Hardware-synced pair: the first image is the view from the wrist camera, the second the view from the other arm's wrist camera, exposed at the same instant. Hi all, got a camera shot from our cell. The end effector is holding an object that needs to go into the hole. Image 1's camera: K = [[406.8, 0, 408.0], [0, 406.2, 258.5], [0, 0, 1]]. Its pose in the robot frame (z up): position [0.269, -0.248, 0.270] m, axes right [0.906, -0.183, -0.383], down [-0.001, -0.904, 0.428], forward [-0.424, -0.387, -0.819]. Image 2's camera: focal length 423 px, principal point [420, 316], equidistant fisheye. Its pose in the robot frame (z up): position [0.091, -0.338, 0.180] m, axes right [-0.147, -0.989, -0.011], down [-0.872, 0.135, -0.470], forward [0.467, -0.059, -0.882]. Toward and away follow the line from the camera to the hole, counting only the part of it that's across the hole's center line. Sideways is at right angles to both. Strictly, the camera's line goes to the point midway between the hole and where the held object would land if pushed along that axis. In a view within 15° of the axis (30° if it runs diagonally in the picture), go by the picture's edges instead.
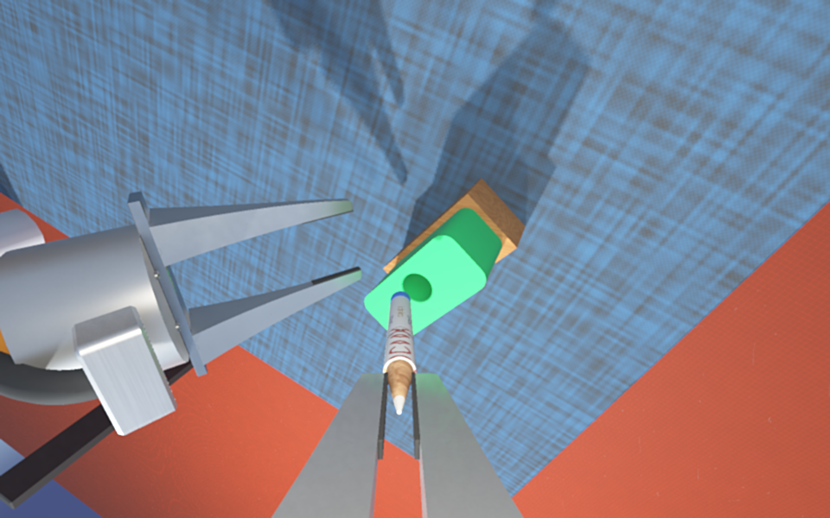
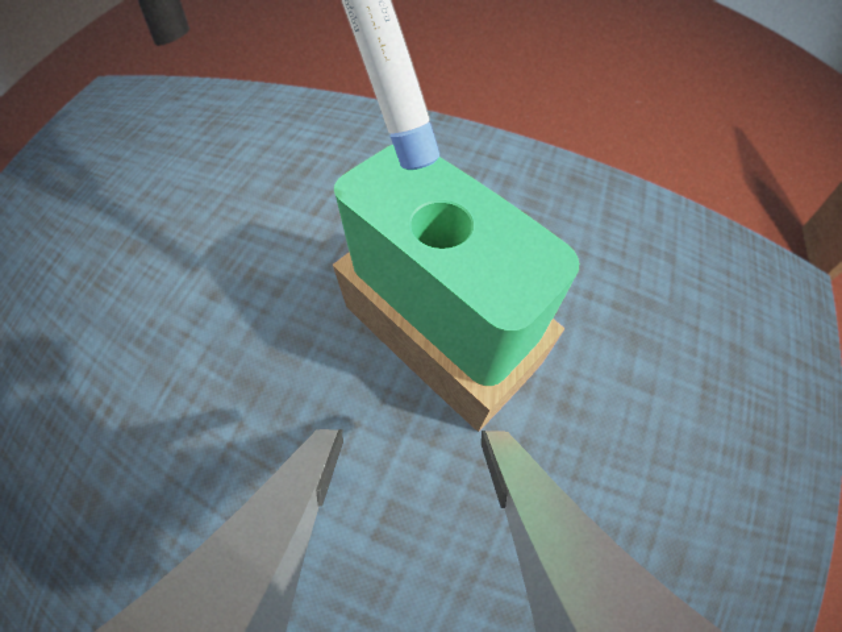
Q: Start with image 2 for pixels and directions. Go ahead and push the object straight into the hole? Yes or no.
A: No. Swing the object's tail end 17° right and 24° toward the camera, pivoting on its leading end. Shift the object 5.9 mm right. Then push it straight in.
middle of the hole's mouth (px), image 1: [416, 287]
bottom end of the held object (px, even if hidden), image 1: [400, 300]
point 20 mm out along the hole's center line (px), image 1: [403, 305]
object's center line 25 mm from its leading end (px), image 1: [400, 315]
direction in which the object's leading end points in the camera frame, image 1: [-0.02, -0.18, 0.98]
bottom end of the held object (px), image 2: [421, 163]
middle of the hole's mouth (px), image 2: [441, 223]
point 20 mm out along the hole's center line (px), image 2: [443, 175]
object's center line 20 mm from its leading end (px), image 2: [397, 92]
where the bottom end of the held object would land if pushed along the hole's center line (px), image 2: [421, 222]
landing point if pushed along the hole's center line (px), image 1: [417, 279]
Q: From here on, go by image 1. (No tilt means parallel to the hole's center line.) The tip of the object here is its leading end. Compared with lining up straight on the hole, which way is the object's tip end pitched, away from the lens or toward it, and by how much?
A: Away from the lens, 27°
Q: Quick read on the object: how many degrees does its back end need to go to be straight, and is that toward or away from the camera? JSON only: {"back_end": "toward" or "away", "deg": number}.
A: {"back_end": "away", "deg": 27}
